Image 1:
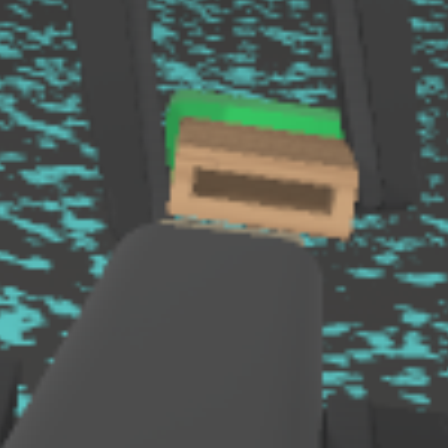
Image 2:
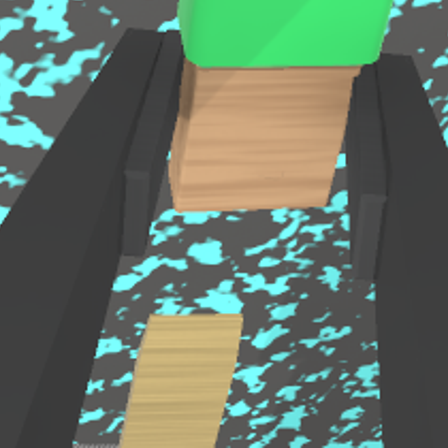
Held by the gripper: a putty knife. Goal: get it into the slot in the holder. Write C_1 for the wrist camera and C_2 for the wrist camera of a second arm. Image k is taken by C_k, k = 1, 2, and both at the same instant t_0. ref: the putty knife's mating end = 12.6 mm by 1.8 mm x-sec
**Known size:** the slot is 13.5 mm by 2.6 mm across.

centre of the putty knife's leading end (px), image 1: (232, 231)
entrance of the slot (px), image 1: (263, 192)
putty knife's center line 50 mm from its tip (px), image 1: (205, 332)
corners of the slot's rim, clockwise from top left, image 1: (195, 168), (335, 188), (331, 215), (191, 195)
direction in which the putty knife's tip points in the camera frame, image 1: [0.03, -0.07, 1.00]
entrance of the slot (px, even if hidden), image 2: (247, 187)
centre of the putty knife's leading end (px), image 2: (196, 317)
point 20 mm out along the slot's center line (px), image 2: (224, 300)
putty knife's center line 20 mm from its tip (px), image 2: (173, 418)
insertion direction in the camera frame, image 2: [0.15, -0.83, -0.54]
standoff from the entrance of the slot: 23.1 mm
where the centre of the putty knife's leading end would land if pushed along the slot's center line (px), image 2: (220, 187)
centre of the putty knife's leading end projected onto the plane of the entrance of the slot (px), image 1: (231, 189)
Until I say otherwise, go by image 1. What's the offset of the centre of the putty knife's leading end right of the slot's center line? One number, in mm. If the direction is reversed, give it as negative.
-3.0
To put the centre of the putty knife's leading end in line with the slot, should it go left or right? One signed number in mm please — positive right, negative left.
3.0
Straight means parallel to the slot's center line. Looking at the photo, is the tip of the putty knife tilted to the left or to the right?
To the right.
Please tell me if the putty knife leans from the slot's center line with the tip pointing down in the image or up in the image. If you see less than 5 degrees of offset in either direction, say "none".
none
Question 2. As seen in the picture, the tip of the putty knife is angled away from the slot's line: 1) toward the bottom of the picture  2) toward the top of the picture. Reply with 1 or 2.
1
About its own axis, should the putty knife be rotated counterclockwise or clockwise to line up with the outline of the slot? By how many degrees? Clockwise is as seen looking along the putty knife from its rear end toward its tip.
clockwise, 2 degrees
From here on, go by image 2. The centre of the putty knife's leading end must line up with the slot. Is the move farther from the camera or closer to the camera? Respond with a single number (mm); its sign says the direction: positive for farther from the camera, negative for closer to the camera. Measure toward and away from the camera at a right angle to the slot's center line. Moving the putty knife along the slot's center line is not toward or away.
0.8
